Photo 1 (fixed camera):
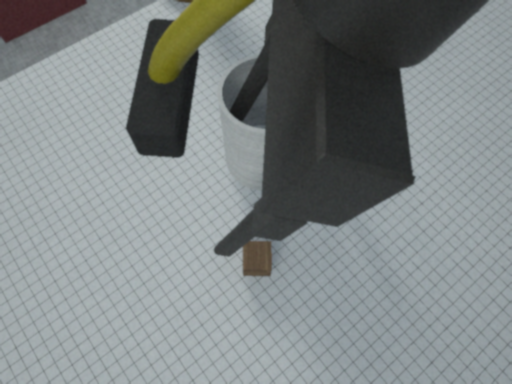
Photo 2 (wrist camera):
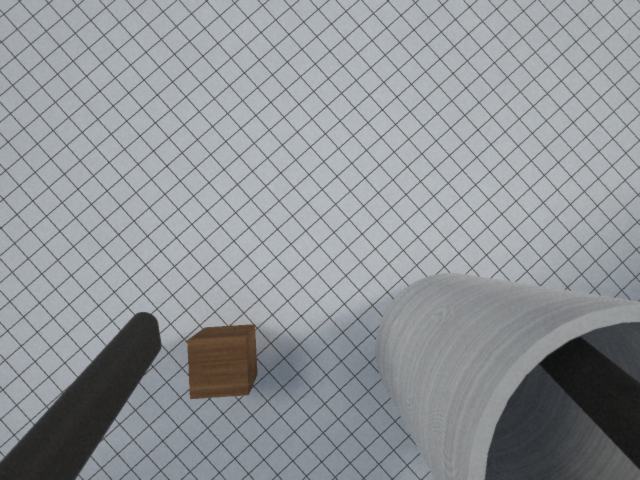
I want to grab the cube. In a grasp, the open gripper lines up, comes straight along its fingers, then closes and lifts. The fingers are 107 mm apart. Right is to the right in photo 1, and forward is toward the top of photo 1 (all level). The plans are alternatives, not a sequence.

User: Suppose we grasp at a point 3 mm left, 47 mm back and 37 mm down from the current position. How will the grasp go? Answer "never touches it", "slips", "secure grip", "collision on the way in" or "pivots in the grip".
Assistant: never touches it

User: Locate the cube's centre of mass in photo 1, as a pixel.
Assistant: [257, 259]

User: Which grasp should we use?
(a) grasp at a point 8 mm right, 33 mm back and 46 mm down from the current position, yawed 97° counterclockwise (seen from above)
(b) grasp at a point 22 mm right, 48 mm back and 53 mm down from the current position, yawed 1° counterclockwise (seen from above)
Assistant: (b)

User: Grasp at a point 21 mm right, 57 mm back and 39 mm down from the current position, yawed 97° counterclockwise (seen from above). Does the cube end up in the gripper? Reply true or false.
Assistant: false

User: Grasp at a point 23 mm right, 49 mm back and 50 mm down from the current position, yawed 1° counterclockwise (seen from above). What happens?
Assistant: It's held firmly, and lifts cleanly.

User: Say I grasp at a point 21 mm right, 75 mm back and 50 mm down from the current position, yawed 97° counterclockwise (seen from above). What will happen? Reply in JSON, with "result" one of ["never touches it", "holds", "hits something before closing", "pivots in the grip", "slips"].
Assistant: {"result": "never touches it"}

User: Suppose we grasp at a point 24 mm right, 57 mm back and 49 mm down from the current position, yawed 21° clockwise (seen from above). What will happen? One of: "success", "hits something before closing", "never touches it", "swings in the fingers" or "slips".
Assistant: success

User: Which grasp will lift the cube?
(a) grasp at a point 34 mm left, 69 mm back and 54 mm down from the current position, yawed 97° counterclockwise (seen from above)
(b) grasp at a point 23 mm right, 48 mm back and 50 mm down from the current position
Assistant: (b)
